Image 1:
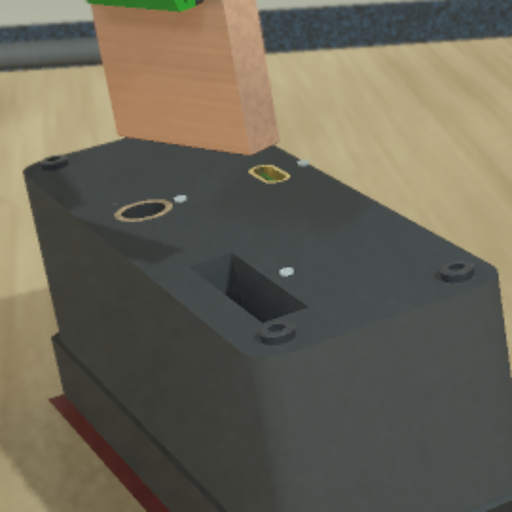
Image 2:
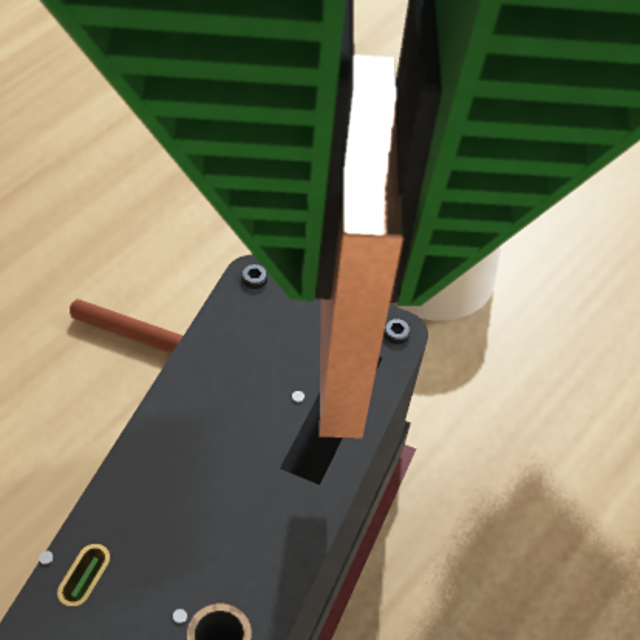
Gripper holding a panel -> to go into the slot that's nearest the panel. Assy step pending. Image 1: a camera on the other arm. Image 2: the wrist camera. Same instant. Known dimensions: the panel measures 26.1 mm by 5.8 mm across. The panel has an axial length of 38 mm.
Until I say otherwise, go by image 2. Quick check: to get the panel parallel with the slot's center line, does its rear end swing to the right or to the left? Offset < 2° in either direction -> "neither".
neither

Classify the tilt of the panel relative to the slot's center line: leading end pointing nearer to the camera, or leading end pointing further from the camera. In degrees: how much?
0°

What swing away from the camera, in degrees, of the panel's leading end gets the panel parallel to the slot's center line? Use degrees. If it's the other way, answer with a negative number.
0

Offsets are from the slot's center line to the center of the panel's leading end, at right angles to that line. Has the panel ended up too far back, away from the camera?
No

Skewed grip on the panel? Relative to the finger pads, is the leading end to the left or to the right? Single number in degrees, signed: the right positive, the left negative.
0

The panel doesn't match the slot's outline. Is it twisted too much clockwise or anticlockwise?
anticlockwise

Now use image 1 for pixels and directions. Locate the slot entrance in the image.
[246, 286]

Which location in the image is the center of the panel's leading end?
[197, 139]

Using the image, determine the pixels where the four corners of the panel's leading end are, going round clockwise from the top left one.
[117, 136], [148, 123], [280, 142], [250, 156]

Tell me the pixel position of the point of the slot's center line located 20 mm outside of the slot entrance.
[221, 153]

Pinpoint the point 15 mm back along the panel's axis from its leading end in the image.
[177, 35]

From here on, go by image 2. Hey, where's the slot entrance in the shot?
[333, 411]

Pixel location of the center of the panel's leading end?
[340, 358]

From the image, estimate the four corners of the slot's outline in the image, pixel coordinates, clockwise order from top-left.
[345, 343], [382, 358], [319, 485], [279, 468]

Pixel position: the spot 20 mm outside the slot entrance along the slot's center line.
[343, 335]

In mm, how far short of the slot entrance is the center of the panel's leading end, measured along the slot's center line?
21.2 mm

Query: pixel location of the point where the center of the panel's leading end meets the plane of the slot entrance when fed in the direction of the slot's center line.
[329, 437]

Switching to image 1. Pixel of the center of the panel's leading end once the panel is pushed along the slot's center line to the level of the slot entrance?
[223, 279]
